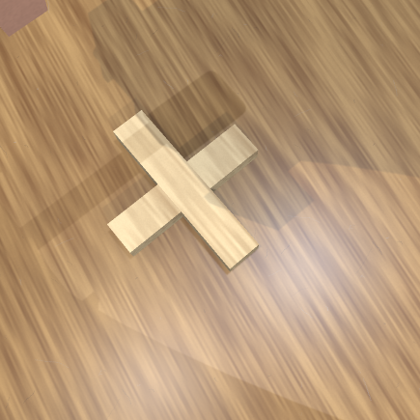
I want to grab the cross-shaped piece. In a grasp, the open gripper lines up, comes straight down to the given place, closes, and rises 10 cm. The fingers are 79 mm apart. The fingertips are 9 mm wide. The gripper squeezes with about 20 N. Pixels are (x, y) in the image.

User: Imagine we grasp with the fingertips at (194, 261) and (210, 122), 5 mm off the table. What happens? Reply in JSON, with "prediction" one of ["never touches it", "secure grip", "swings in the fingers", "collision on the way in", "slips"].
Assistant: {"prediction": "secure grip"}
